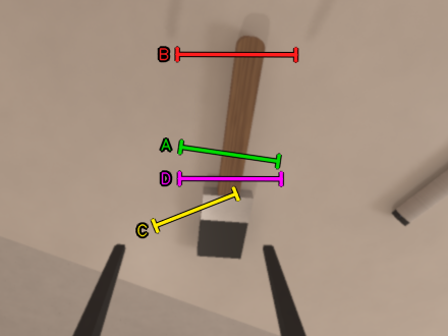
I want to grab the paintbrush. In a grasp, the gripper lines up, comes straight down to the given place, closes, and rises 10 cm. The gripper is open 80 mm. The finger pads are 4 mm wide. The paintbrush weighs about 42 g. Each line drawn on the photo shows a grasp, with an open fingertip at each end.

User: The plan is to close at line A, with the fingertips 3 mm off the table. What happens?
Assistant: It's held firmly, and lifts cleanly.
